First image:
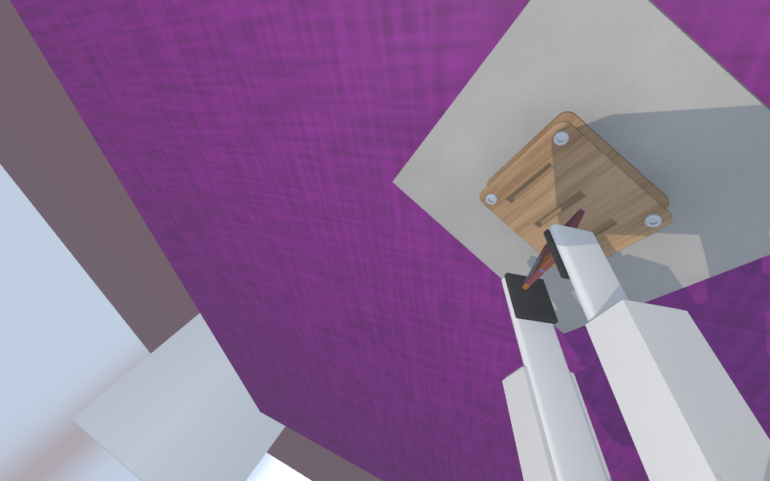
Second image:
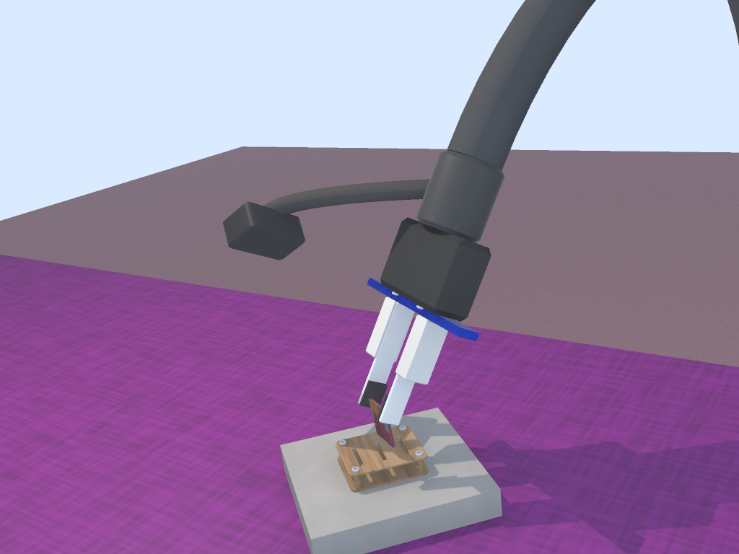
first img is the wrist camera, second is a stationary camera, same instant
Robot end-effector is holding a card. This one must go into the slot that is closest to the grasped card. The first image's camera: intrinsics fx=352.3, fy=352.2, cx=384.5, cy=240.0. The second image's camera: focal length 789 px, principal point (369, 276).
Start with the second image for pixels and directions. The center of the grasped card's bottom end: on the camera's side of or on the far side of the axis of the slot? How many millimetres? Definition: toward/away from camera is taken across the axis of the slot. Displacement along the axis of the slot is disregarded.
far side, 0.7 mm

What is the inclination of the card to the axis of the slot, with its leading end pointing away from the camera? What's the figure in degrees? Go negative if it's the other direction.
5

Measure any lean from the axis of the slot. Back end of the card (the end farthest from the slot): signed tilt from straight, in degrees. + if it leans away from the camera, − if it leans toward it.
-5°

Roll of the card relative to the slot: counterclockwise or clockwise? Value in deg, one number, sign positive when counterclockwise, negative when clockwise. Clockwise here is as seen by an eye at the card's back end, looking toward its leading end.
13

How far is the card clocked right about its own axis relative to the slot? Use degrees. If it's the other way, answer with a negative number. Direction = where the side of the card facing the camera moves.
13

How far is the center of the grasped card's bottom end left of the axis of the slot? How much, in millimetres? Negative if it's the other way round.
-5.0

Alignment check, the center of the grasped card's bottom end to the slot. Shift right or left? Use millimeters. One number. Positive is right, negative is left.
-5.0
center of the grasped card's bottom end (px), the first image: (563, 229)
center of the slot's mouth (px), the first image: (558, 211)
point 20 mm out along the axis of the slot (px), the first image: (551, 236)
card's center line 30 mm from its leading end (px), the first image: (543, 268)
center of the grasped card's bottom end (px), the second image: (386, 440)
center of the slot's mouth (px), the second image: (380, 450)
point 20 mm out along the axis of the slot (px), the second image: (377, 427)
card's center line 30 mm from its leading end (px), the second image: (378, 406)
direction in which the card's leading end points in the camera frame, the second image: [0.20, 0.89, 0.41]
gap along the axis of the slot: 8.0 mm
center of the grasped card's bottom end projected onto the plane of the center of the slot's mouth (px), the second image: (387, 449)
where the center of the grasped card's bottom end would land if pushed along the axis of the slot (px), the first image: (565, 219)

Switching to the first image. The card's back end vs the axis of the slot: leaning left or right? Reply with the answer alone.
left

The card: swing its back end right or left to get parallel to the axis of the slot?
right
